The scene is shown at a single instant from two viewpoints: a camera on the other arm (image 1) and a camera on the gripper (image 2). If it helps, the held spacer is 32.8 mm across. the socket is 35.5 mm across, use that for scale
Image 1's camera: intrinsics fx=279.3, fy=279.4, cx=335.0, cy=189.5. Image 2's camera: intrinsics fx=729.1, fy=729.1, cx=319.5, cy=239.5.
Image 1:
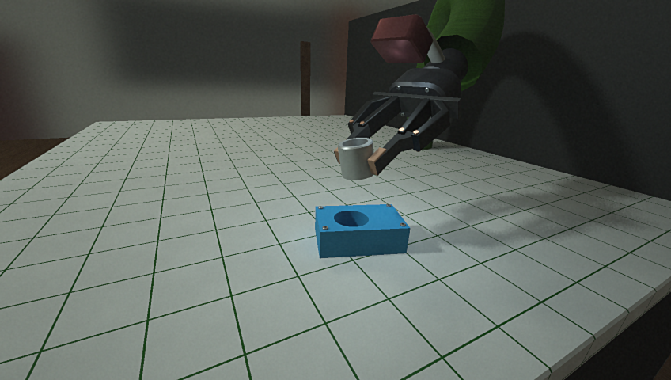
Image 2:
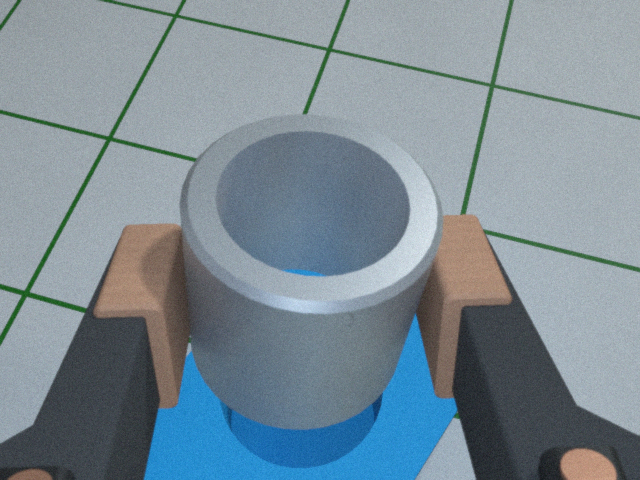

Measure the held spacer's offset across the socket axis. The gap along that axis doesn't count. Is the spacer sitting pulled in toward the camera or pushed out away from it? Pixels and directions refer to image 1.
Pushed out away from the camera, 5.1 mm.

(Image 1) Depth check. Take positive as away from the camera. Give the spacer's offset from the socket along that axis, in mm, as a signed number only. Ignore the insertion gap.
+5.1

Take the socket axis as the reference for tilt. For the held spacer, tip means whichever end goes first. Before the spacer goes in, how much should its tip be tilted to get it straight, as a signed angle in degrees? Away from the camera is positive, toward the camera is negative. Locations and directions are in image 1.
-4°

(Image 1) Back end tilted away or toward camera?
toward

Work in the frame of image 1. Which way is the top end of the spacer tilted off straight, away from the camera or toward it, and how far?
Toward the camera, 4 degrees

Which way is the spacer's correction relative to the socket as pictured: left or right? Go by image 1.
Left

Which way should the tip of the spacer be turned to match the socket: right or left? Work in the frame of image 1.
Left
